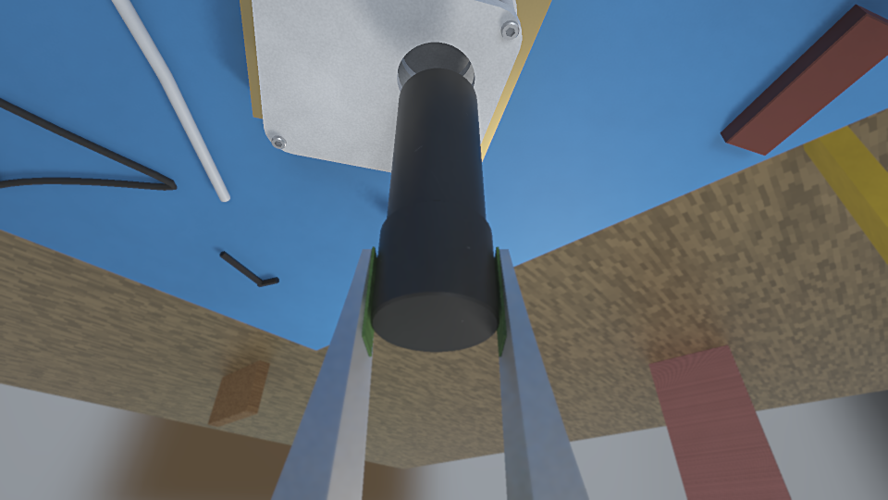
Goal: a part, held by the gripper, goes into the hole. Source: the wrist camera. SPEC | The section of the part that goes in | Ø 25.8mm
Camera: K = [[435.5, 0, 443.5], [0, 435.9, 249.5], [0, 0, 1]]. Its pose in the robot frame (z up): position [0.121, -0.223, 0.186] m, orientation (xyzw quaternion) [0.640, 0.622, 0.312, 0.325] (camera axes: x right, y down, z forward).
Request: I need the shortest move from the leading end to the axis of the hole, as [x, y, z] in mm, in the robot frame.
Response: [-0.3, -0.9, 0.0]

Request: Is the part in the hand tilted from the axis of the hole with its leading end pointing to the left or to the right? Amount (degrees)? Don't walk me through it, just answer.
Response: 0°

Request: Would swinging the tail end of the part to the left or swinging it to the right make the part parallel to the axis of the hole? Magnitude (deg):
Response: 0°

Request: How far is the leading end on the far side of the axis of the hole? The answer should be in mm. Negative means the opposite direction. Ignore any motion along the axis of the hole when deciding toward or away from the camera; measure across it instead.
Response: 0

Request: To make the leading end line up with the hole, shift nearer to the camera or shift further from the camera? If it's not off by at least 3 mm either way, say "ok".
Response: ok

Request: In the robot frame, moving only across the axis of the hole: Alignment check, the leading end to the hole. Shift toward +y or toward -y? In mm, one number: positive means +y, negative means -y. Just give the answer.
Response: -1

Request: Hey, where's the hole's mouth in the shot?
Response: (435, 80)

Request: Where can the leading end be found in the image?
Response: (438, 100)

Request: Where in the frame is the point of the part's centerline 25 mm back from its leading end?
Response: (437, 151)

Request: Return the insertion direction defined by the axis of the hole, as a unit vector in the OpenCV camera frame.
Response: [0.01, -0.80, 0.59]

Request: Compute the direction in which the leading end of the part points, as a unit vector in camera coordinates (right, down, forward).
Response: [0.00, -0.80, 0.59]

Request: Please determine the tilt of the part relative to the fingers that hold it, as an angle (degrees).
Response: 0

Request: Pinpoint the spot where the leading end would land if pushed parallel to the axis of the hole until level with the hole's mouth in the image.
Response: (438, 80)

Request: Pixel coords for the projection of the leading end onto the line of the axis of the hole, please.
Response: (435, 100)

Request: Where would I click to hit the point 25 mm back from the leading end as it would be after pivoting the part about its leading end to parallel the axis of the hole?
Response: (436, 151)
